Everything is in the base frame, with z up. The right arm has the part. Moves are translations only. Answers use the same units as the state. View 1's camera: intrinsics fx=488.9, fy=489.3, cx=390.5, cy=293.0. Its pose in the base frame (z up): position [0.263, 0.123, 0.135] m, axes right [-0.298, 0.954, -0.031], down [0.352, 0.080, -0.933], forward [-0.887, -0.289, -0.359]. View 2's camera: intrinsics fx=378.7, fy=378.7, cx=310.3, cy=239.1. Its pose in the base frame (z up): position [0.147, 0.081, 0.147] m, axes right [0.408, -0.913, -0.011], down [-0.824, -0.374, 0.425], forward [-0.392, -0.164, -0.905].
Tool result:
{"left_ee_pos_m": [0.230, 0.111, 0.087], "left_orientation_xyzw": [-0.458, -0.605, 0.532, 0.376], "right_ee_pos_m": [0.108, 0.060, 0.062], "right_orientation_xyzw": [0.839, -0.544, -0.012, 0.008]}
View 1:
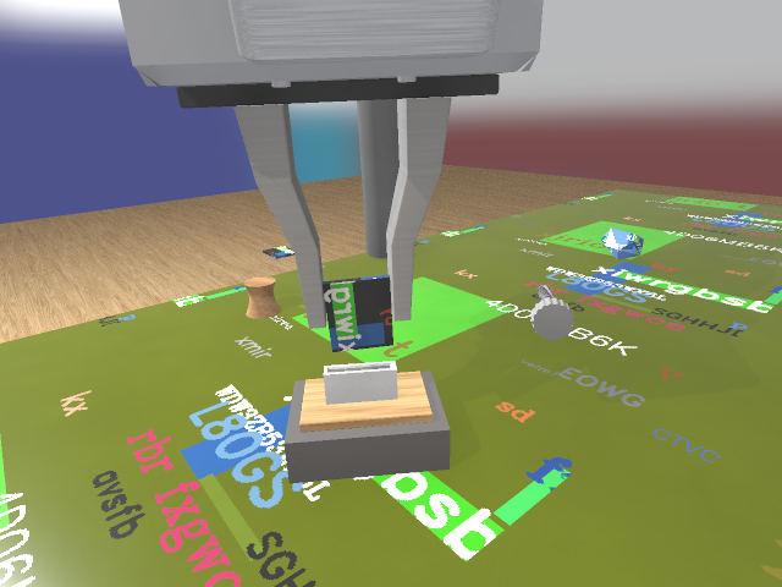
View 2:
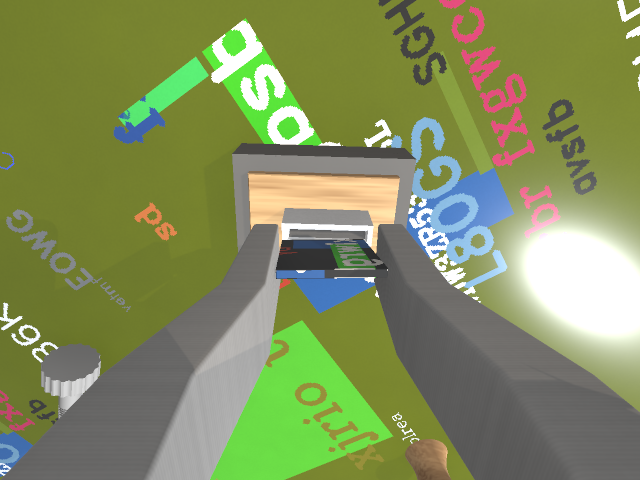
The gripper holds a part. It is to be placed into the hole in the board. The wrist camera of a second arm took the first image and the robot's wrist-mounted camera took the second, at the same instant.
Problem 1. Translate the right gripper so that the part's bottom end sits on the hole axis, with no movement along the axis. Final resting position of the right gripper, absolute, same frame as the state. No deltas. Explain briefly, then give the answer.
Now at [0.108, 0.060, 0.062]
Move by [-0.001, -0.002, 0.000]
x: 0.108 - 0.001 = 0.107
y: 0.060 - 0.002 = 0.058
z: 0.062 + 0.000 = 0.062
Answer: [0.107, 0.058, 0.062]
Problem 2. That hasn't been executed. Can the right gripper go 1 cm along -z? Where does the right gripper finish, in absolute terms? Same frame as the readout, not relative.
[0.108, 0.060, 0.052]
